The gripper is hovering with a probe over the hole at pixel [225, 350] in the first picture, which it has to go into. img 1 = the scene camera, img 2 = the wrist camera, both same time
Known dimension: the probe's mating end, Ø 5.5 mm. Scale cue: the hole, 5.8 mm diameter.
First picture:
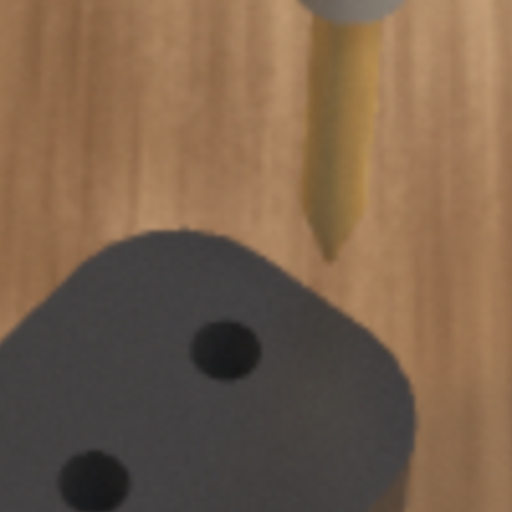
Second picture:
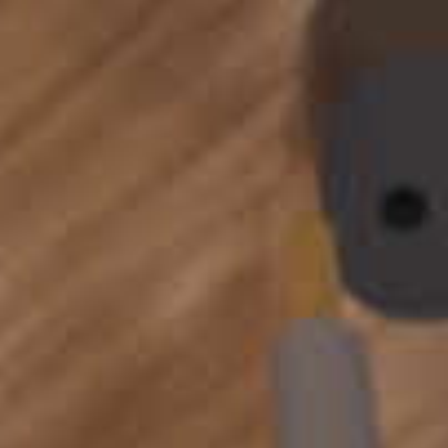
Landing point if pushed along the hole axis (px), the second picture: (306, 202)
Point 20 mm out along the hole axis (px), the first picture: (237, 207)
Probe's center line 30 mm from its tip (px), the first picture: (346, 25)
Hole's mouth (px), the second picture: (403, 209)

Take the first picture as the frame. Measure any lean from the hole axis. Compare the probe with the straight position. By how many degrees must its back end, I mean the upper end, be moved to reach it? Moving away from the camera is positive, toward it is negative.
-2°

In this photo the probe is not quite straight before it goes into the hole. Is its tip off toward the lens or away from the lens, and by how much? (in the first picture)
Toward the lens, 2°
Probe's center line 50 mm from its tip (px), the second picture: (326, 434)
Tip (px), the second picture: (307, 208)

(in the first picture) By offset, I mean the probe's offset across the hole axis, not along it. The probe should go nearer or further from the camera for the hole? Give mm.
Nearer, 8 mm.
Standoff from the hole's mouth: 0.002 m
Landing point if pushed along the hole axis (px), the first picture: (327, 274)
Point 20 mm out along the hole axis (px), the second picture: (422, 280)
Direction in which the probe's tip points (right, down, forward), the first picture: [-0.03, 0.68, 0.74]
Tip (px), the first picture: (329, 260)
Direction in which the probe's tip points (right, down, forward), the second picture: [0.03, -0.38, 0.93]

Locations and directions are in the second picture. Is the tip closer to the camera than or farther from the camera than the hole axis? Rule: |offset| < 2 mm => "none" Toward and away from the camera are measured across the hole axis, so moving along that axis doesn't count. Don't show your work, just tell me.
Closer
